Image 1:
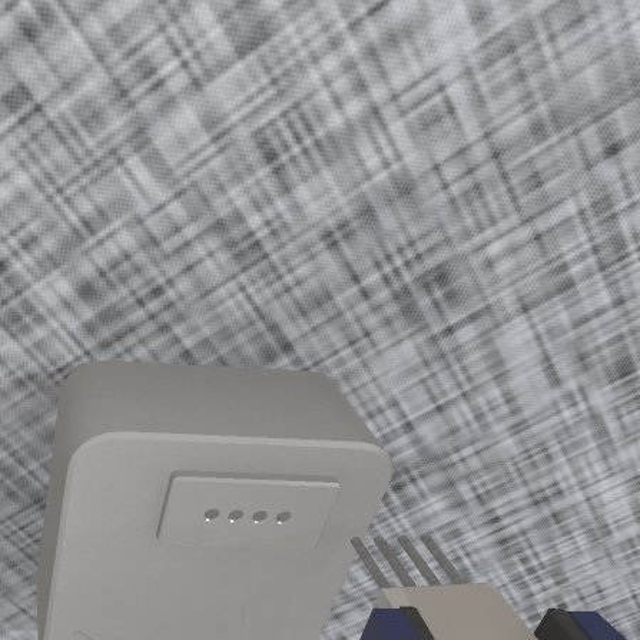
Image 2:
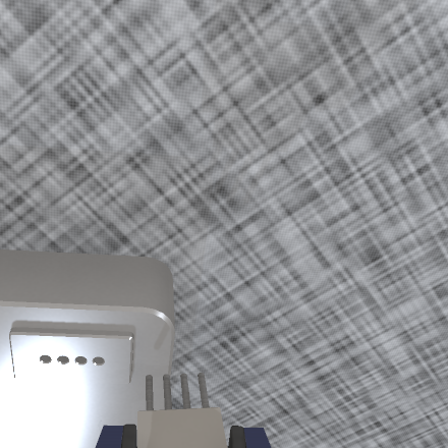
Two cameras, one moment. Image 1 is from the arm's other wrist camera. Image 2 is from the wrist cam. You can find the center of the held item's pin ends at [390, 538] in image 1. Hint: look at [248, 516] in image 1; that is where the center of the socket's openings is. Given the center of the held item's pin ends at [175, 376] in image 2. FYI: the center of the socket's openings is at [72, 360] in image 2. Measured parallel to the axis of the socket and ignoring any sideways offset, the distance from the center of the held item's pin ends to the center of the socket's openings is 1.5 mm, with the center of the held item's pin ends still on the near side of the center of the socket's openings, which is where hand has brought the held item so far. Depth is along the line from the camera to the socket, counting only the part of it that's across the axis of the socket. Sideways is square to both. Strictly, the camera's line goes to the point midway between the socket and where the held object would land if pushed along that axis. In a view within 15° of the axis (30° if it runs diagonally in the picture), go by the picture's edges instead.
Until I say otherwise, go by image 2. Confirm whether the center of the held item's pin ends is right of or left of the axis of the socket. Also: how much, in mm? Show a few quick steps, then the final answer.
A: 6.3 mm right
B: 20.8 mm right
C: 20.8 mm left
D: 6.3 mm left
Leading end at [175, 376], socket at [72, 360]
Gap along the axis ≈ 1.5 mm
Pushed straight in, it lands at [174, 369]
Its miss has a component of 103.3 px right
Scale that way ≈ 4.97 px/mm
Offset = 103.3 / 4.97 = 20.8 mm
Answer: B

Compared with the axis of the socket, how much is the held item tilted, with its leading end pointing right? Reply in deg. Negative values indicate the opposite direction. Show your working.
Leading end at [175, 376]
10 mm back along its center line: [178, 420]
If it were straight, that would be at [176, 420]
The difference has a component of 2.4 px right
At about 5.46 px/mm, that's 2.4 / 5.46 = 0.4 mm
Its back end leans asin(0.4 / 10) = 2° that way, so its leading end points left
Answer: -2

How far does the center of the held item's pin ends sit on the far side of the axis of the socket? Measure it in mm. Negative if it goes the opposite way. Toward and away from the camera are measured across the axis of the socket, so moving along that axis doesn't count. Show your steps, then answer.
Image 2: leading end at [175, 376], socket at [72, 360]
Image 1: leading end at [390, 538], socket at [248, 516]
Let g be the gap along the axis, d the offset away from image 2's camera, and s the offset to the right in image 2
s ≈ 20.8 mm
In image 2 it looks -0.3 mm out along the axis: 0.74 g + 0.66 d - 0.1 s = -0.3
In image 1 it looks 17.2 mm across the axis (right is positive): -0.53 d + 0.85 s = 17.2
Solving: g = 1.6 mm, d = 0.9 mm
Answer: 0.9

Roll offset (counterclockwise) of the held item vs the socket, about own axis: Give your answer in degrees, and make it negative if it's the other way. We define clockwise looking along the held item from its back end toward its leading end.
3
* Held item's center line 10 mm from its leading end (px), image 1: [434, 601]
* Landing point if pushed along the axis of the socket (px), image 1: [384, 530]
